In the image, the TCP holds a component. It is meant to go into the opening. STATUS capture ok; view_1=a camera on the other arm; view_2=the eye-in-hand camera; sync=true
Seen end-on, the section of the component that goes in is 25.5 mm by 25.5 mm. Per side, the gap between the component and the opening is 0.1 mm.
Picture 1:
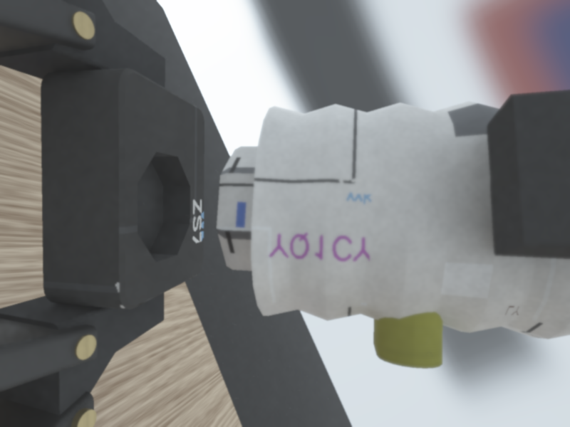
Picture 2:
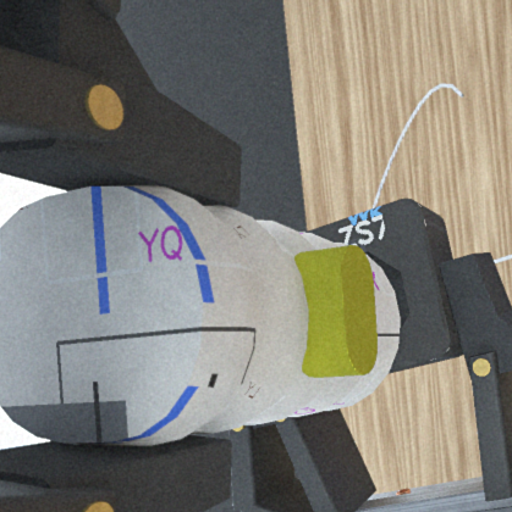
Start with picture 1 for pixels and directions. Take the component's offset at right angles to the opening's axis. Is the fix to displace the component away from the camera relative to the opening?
Yes
